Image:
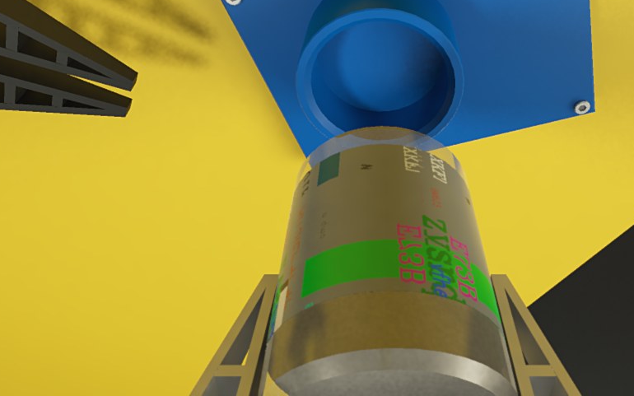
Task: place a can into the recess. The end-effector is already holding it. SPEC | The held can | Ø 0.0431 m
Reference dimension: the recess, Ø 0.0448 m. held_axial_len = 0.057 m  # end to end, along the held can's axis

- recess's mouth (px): (379, 89)
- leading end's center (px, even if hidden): (381, 191)
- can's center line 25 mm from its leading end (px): (383, 270)
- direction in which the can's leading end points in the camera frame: [-0.03, -0.62, 0.79]
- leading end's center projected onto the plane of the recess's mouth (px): (382, 93)
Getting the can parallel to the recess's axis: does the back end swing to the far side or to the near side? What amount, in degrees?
far side, 1 degree
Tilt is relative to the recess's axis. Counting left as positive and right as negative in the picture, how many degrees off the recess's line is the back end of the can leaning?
-2°
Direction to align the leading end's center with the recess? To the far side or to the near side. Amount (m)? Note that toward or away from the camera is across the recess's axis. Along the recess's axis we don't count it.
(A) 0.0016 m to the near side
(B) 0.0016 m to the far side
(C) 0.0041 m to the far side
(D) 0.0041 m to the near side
A
